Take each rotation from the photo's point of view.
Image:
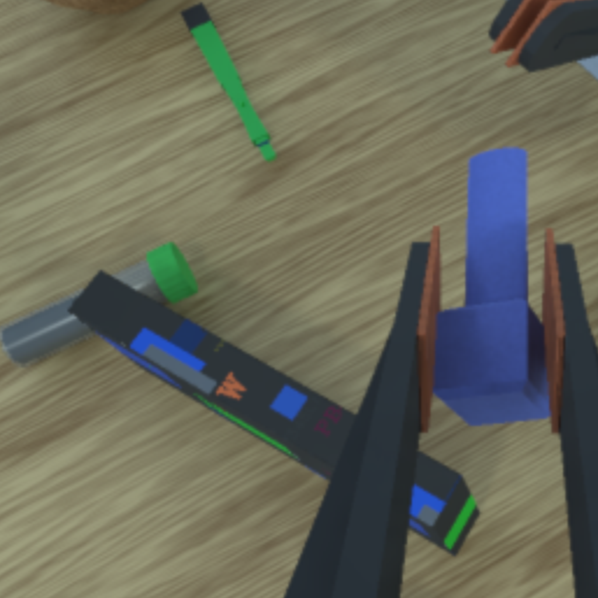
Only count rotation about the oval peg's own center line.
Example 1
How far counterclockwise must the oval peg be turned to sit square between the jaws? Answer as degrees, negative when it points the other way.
-20

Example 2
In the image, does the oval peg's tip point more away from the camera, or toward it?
away

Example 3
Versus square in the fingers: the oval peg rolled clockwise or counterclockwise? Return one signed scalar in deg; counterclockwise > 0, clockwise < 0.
+20
